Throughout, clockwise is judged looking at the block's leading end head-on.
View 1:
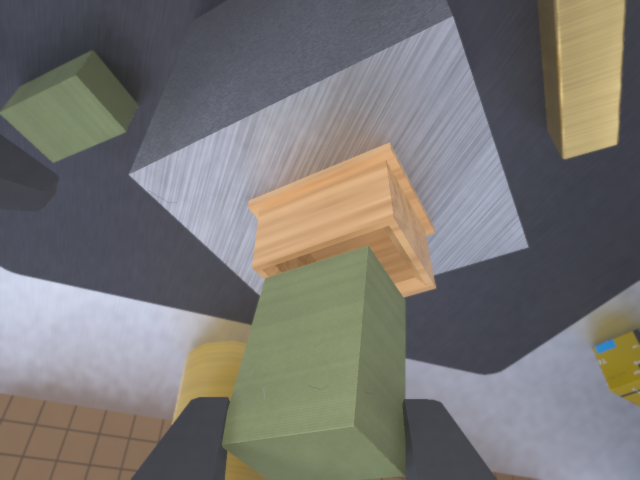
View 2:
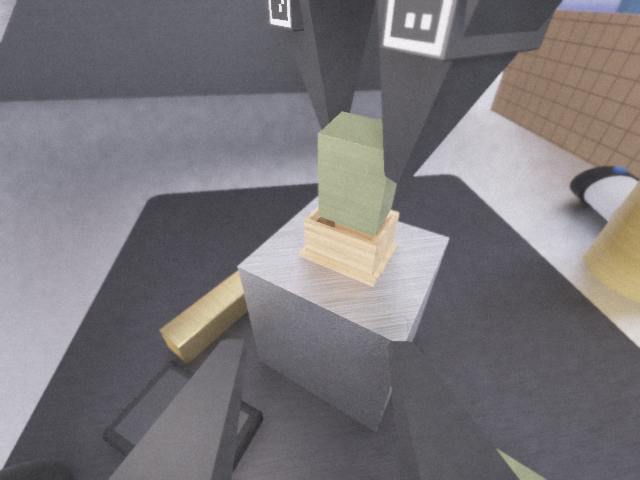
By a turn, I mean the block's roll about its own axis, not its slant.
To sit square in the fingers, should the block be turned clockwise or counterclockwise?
Counterclockwise
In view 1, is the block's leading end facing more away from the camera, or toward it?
Away
